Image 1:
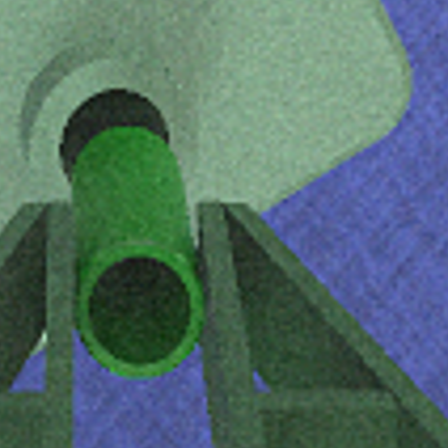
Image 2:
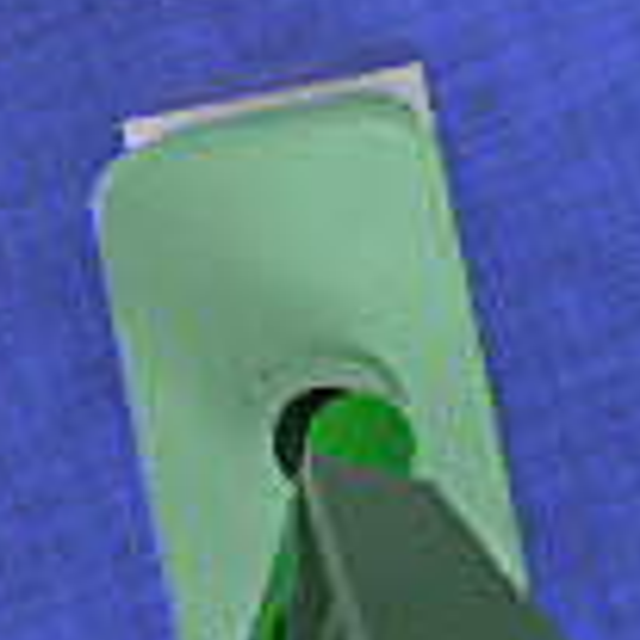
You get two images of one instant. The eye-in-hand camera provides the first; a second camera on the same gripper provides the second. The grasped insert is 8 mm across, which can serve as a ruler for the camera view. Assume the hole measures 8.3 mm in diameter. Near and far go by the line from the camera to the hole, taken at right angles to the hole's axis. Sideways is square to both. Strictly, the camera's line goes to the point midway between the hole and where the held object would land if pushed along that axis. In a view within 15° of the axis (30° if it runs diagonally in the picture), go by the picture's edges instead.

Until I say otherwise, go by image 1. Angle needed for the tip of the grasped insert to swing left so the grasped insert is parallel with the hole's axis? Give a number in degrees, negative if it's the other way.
7.6
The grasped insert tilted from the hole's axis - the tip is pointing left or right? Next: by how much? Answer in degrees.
7.6 degrees right
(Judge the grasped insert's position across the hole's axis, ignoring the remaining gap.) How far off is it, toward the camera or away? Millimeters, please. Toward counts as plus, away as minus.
-2.4 mm
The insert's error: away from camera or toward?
Away from the camera.
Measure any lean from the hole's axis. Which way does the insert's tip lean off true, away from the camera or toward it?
Away
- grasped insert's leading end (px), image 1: (127, 183)
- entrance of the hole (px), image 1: (114, 146)
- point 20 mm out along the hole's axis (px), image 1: (181, 255)
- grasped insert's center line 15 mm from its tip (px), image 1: (134, 256)
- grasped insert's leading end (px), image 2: (360, 444)
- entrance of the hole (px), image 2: (328, 441)
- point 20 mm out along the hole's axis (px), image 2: (323, 544)
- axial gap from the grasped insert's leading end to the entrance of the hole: 0.9 mm
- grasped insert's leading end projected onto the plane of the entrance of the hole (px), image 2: (360, 441)
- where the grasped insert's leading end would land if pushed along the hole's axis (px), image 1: (124, 178)
